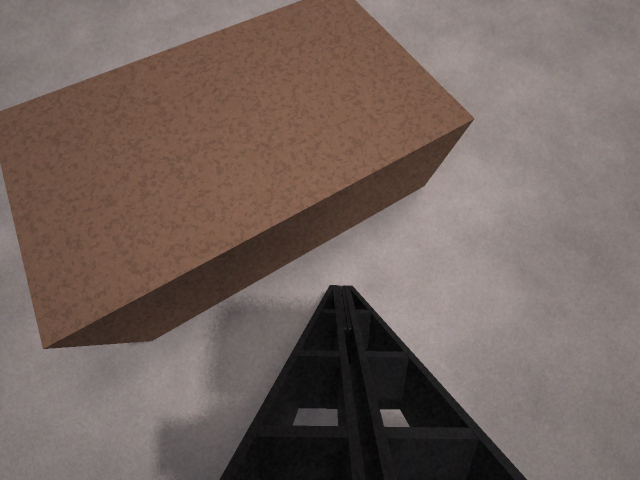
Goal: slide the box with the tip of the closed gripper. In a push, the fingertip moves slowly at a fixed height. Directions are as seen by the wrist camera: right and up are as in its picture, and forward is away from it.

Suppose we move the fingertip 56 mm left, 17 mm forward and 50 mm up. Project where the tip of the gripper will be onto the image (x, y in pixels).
(230, 197)

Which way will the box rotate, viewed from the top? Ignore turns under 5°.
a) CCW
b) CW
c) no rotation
b

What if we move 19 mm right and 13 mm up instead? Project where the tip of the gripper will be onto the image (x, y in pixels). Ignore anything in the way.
(381, 272)
